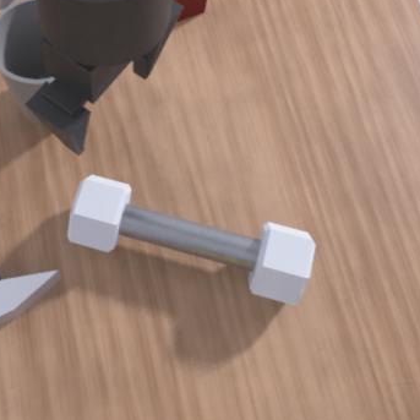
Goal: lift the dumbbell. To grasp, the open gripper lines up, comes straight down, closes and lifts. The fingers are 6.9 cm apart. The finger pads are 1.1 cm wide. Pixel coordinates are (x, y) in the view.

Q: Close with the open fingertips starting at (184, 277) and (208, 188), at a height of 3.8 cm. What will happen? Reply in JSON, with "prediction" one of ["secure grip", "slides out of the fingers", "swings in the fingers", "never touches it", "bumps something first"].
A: {"prediction": "never touches it"}
